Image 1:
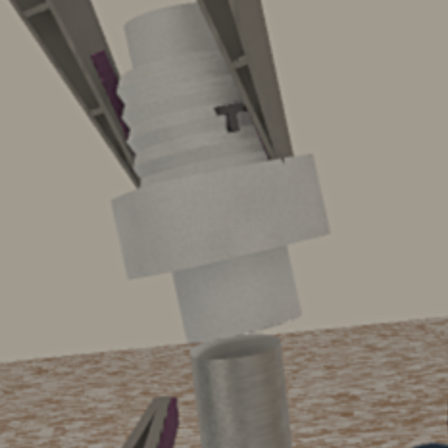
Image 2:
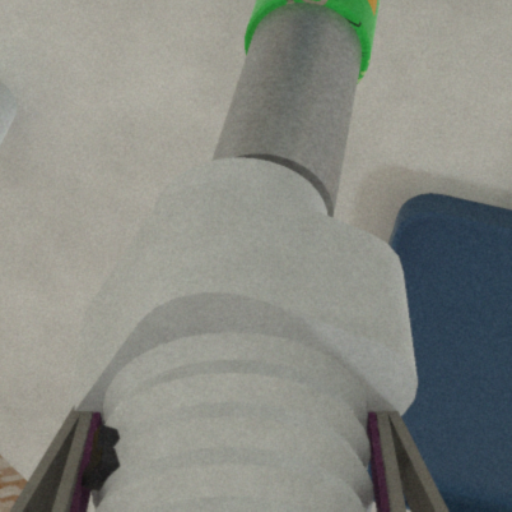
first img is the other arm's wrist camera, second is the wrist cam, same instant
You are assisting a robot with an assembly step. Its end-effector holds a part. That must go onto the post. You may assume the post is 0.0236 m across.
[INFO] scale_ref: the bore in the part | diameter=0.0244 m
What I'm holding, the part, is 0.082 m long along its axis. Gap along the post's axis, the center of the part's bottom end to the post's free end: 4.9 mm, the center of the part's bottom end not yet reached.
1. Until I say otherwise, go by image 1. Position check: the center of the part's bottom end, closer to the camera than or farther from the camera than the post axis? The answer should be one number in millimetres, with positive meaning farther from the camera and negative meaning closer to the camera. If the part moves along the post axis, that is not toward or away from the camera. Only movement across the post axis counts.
-2.4
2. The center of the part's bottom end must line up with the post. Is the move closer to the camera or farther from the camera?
Farther
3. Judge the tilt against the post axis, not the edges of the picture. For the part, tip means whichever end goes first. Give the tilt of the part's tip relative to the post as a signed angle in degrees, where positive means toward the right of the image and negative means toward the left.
+6°
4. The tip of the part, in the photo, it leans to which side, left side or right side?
right
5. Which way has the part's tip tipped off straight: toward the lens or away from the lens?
Toward the lens, by 8°.
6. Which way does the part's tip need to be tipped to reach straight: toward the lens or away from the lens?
Away from the lens, by 8°.
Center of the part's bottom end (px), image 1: [245, 328]
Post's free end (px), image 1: [235, 346]
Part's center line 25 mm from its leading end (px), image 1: [224, 233]
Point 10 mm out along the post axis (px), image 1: [231, 308]
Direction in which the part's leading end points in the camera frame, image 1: [0.22, 0.97, -0.05]
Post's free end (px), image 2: [267, 206]
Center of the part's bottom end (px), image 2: [240, 222]
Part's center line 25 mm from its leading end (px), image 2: [237, 336]
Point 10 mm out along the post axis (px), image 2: [257, 245]
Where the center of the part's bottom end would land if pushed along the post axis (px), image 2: [245, 203]
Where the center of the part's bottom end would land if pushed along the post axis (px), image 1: [247, 346]
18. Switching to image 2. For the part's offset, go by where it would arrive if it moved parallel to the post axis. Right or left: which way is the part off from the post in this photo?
It's off to the left.
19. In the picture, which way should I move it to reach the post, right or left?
right
